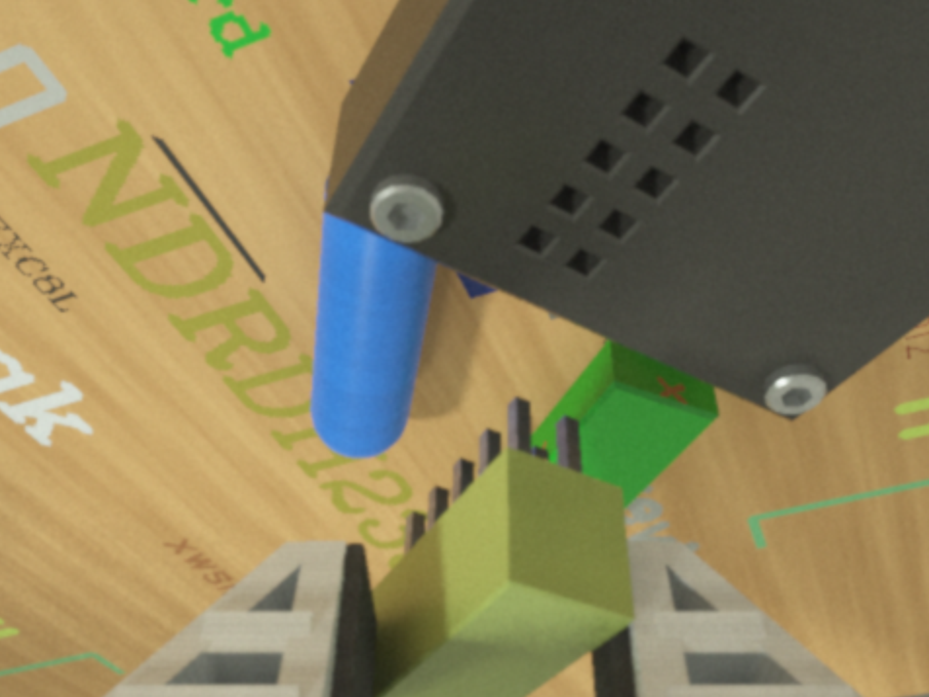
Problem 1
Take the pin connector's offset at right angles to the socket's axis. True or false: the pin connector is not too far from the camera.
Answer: False
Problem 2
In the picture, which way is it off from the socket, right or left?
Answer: left
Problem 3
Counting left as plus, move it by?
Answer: -14.2 mm
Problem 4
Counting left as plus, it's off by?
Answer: 14.2 mm
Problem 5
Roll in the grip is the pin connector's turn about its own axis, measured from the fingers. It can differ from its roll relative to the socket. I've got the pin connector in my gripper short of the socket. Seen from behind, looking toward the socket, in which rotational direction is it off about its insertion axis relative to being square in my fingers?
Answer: Clockwise
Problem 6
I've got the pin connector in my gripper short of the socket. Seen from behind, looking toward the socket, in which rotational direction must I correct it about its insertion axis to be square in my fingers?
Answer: Counter-clockwise
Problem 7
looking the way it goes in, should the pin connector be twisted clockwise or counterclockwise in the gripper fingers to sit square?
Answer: counterclockwise
